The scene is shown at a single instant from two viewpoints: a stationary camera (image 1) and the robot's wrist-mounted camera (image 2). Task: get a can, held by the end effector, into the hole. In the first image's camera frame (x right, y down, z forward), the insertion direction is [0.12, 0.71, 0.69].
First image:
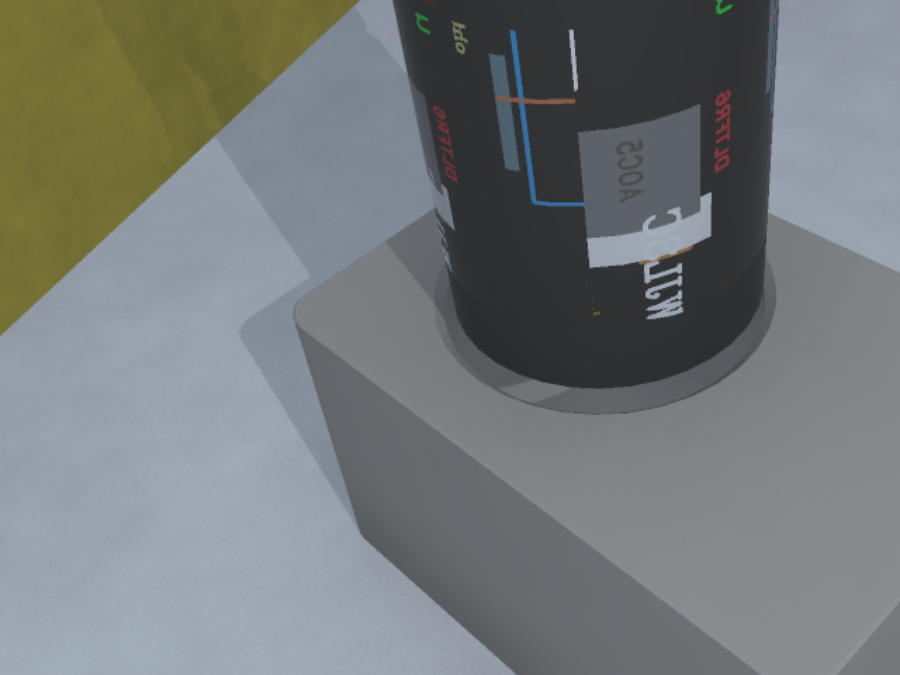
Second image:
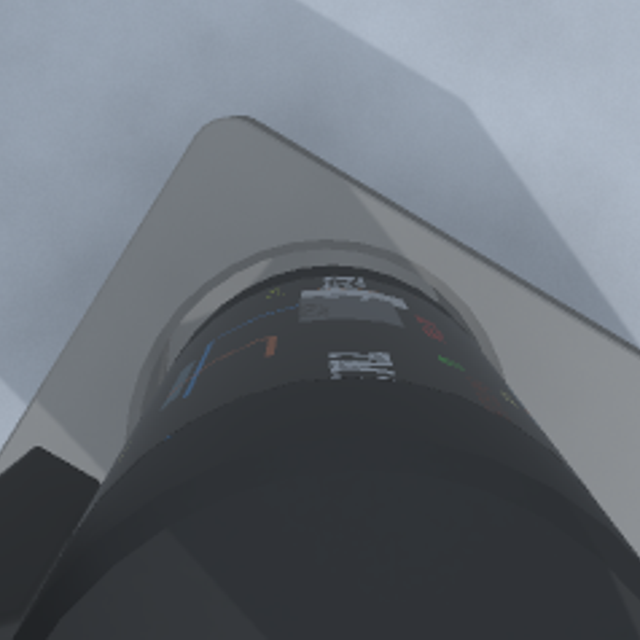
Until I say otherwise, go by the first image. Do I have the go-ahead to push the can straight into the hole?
Yes. It's lined up and straight, so slide it straight in.
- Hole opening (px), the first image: [600, 287]
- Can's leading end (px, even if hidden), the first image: [605, 285]
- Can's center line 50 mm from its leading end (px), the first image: [589, 70]
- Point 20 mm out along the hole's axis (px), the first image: [597, 211]
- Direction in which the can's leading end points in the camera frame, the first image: [0.15, 0.72, 0.67]
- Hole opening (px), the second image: [322, 436]
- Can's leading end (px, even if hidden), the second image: [329, 442]
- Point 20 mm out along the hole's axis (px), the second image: [328, 473]
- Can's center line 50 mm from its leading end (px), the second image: [335, 549]
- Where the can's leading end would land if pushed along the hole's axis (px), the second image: [328, 440]
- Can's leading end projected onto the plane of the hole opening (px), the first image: [605, 289]
